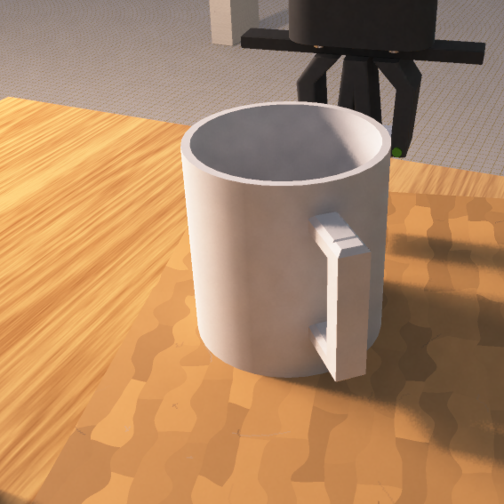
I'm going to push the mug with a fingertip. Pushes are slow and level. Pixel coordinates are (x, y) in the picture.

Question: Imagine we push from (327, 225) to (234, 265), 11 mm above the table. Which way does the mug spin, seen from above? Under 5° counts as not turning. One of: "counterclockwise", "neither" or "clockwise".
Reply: counterclockwise
